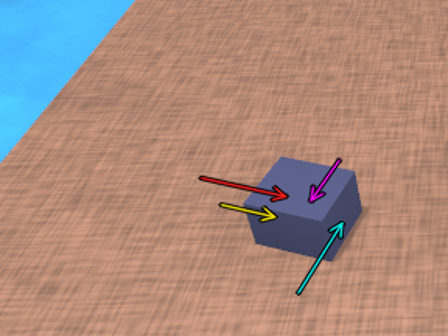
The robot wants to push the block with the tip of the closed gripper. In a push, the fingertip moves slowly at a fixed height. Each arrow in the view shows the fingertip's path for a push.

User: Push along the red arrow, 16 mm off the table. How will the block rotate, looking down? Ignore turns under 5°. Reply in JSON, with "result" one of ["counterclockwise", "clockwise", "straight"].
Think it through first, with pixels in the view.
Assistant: The push goes from [201, 178] to [285, 196].
In the view, it goes mostly right.
The center of mass is at [305, 207]. Projected to the push's height, it's at [303, 200].
The push's line passes through the center of mass.
Pushing right, through the center of mass, slides it with almost no turn.
Answer: {"result": "straight"}
